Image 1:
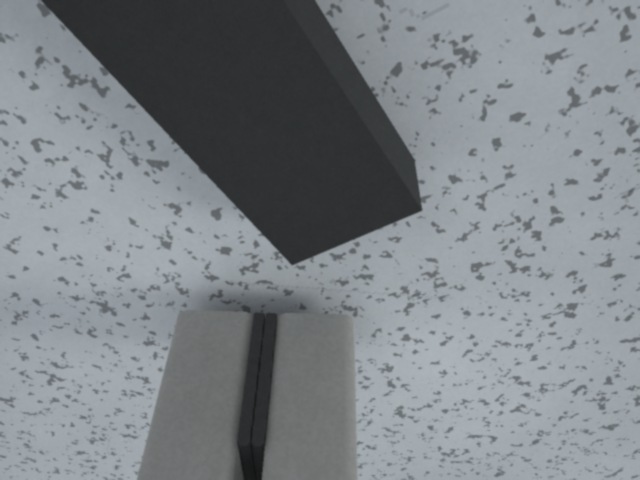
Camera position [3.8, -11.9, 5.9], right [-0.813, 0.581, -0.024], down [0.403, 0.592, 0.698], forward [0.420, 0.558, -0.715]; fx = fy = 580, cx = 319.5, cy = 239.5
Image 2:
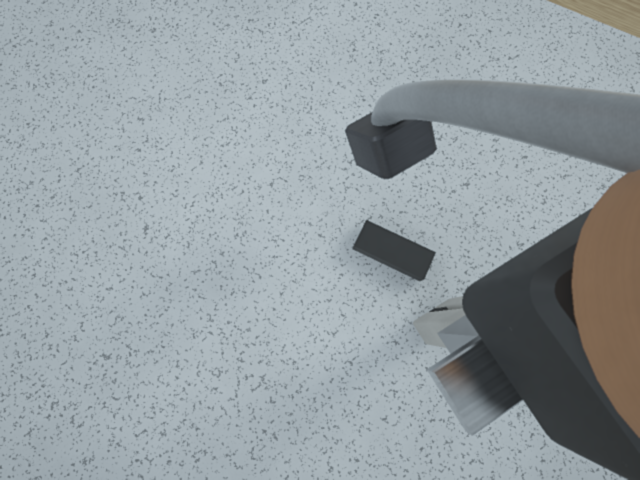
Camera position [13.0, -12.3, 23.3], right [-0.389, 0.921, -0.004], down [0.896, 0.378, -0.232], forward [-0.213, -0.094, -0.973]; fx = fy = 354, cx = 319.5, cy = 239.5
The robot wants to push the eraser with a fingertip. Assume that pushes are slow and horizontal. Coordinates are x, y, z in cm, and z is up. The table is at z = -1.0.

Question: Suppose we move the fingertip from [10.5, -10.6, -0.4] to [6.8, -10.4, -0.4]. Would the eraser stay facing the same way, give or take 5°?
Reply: No
